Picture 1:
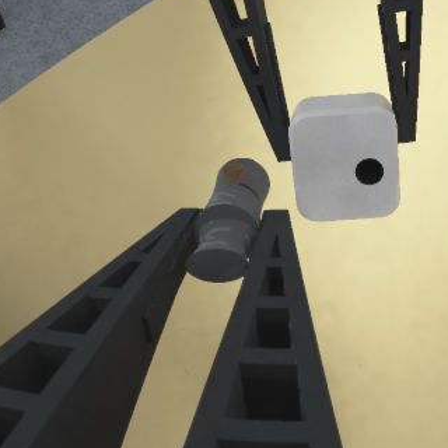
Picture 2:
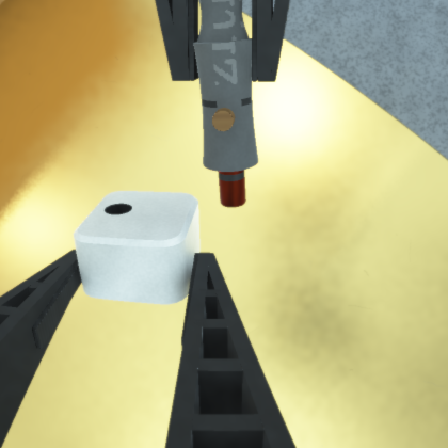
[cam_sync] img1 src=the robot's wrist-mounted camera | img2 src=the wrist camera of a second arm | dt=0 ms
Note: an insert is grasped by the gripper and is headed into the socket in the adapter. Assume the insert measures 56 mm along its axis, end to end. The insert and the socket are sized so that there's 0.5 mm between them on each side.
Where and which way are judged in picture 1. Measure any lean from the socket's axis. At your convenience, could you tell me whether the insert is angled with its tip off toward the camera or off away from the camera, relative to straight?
Away

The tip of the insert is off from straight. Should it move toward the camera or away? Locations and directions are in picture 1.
toward

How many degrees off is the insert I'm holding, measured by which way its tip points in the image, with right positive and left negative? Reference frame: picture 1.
-3°

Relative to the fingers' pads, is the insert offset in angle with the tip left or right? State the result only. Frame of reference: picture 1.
Left
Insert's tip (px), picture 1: [247, 169]
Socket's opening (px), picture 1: [369, 171]
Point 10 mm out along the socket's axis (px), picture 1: [371, 184]
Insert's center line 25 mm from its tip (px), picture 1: [236, 203]
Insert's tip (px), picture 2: [233, 202]
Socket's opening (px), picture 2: [118, 209]
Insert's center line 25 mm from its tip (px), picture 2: [227, 110]
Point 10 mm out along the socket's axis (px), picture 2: [115, 177]
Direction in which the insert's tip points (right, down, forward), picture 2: [0.06, 0.94, 0.34]
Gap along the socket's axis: 5.7 mm
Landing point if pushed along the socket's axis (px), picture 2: [233, 221]
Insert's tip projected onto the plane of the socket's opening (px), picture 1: [250, 162]
